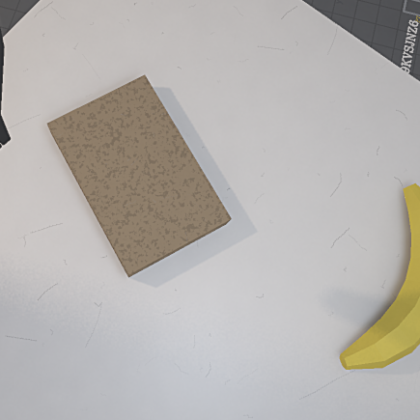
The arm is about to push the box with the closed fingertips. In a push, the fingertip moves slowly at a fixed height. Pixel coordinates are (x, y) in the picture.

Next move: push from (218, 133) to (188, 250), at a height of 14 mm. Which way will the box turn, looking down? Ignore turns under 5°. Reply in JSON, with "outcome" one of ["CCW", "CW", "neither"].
{"outcome": "CW"}
